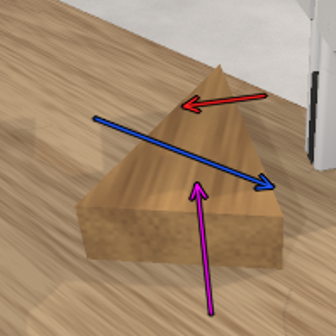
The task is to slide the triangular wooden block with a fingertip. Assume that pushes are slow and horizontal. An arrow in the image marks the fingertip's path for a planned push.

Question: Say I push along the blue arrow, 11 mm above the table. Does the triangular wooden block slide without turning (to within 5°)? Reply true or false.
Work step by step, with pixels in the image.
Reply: The push goes from [95, 118] to [271, 186].
In the image, it goes mostly right.
The center of mass is at [197, 177].
The push's line passes above the center of mass.
Pushing right, above the center of mass, turns it clockwise.
Answer: false
